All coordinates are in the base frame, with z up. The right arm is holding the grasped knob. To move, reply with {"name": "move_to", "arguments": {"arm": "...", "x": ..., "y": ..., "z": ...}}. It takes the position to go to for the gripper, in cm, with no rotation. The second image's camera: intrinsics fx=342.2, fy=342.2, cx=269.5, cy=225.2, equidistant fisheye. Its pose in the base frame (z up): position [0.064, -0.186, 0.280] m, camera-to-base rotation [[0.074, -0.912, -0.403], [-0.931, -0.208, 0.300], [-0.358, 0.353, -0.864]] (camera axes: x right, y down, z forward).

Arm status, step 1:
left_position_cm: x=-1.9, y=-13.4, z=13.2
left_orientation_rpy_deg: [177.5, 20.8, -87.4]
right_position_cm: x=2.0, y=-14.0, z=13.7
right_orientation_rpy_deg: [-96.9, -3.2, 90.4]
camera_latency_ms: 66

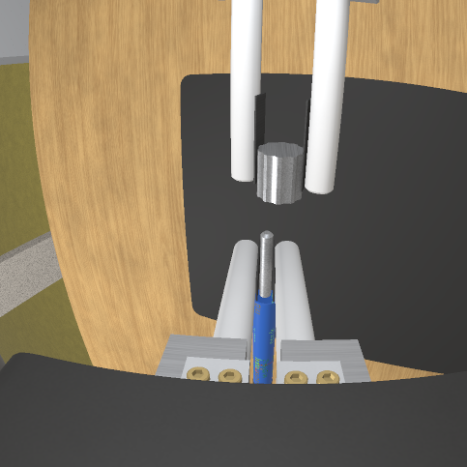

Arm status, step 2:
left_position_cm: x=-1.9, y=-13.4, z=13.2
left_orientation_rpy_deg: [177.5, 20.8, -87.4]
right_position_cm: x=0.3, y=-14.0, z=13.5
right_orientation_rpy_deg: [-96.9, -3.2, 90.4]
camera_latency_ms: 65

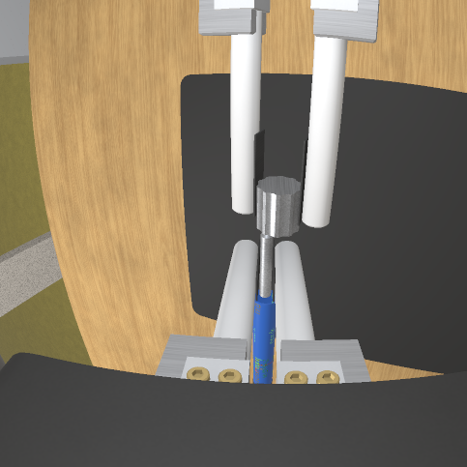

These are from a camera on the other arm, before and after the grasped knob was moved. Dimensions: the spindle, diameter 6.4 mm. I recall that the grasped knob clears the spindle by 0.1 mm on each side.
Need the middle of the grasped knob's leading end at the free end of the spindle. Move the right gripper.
{"name": "move_to", "arguments": {"arm": "right", "x": -0.2, "y": -13.5, "z": 13.5}}
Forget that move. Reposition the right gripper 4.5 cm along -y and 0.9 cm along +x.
{"name": "move_to", "arguments": {"arm": "right", "x": 1.2, "y": -18.5, "z": 13.5}}
